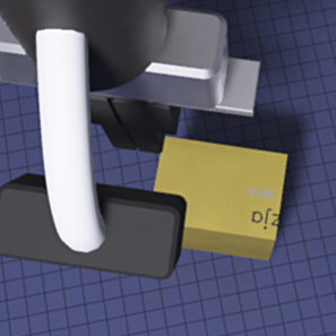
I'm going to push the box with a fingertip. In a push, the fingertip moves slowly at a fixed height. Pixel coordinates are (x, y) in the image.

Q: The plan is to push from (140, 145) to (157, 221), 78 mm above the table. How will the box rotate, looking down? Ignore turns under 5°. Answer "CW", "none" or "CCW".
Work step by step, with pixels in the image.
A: In the image, it goes mostly down.
The center of mass is at (220, 203). Projected to the push's height, it's at (219, 191).
The push's line passes left of the center of mass.
Pushing down, left of the center of mass, turns it counterclockwise.
Answer: CCW
